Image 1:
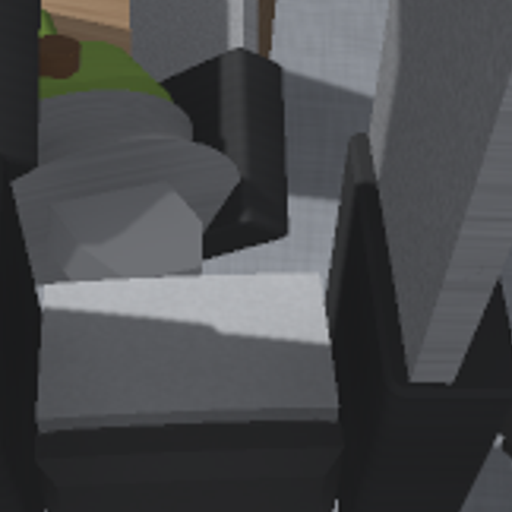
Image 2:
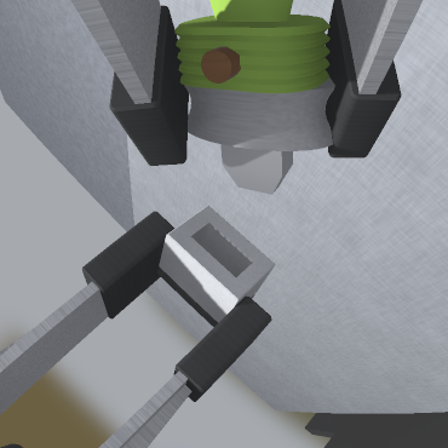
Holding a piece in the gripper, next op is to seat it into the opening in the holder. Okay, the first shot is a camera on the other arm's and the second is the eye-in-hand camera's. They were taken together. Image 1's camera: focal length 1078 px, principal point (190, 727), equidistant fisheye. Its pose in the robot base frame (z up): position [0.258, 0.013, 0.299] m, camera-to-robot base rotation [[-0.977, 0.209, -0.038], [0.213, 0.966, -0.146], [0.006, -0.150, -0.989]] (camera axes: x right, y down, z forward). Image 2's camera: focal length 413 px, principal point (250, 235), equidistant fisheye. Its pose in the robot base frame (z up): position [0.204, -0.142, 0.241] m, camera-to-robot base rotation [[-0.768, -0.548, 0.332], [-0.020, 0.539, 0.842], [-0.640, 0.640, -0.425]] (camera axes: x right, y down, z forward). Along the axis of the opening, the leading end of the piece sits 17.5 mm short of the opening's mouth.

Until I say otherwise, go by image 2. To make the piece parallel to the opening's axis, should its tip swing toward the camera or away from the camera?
away
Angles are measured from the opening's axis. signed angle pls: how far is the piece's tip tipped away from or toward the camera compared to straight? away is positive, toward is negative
-11°
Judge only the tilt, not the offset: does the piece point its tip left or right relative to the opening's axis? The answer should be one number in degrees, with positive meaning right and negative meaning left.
24
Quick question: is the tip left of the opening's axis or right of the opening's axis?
right
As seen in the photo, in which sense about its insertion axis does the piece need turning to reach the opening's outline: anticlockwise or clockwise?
clockwise
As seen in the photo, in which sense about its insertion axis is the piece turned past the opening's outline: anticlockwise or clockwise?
anticlockwise
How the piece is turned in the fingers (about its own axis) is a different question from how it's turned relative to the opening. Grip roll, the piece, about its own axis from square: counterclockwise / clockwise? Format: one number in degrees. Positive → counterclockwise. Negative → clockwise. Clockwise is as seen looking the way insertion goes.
-27
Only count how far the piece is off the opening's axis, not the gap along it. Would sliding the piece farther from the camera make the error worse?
Yes
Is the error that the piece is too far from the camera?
Yes
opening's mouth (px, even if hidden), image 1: (184, 332)
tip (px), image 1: (164, 287)
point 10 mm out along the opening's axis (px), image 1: (181, 267)
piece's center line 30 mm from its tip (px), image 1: (66, 162)
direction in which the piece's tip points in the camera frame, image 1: [0.47, 0.81, -0.35]
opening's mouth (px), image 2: (222, 249)
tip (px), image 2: (258, 187)
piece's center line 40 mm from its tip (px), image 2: (251, 34)
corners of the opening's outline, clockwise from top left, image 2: (190, 236), (209, 222), (253, 261), (236, 277)
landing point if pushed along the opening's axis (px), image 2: (239, 225)
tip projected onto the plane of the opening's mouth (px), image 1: (167, 395)
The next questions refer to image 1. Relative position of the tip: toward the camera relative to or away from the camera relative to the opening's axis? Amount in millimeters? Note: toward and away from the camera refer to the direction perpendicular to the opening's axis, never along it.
away, 10.5 mm
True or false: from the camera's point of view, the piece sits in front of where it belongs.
False
